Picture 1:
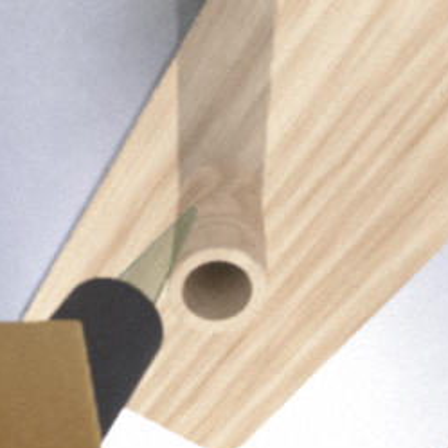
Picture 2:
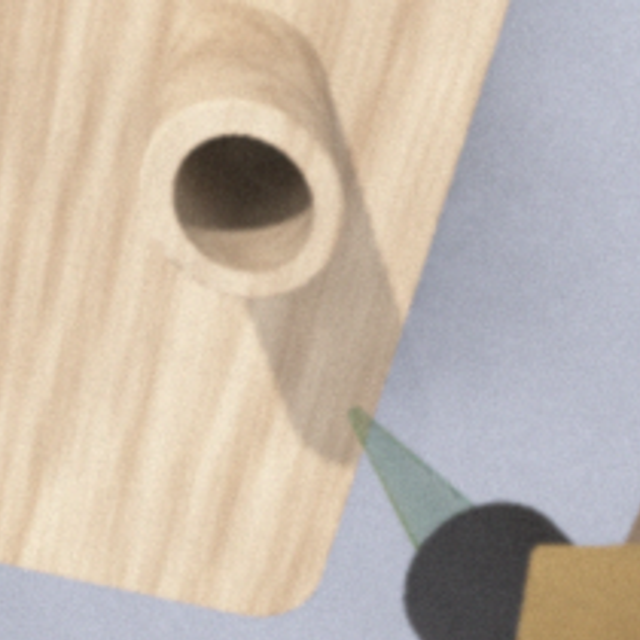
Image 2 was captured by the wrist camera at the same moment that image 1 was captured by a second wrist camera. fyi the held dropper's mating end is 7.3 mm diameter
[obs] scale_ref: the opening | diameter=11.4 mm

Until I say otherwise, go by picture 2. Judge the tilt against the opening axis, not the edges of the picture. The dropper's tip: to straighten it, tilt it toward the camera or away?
Toward, by 4°.

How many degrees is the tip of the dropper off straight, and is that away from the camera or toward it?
4°, away from the camera

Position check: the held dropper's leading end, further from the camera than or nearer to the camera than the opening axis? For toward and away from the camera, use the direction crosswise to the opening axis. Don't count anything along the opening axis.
further

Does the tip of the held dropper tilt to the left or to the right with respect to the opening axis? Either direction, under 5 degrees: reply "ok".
left

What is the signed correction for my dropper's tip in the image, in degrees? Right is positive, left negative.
14°
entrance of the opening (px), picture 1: (216, 291)
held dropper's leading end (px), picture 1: (192, 210)
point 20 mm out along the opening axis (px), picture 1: (214, 359)
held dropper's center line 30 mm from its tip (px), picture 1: (119, 314)
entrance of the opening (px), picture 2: (244, 205)
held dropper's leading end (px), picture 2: (355, 414)
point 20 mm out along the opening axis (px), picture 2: (240, 296)
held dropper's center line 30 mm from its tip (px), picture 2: (477, 568)
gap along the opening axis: 6.7 mm
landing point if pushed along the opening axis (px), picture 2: (352, 382)
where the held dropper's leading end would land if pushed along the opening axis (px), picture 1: (194, 192)

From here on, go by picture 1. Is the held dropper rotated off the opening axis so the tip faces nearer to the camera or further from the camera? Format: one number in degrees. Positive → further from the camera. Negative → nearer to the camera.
-1
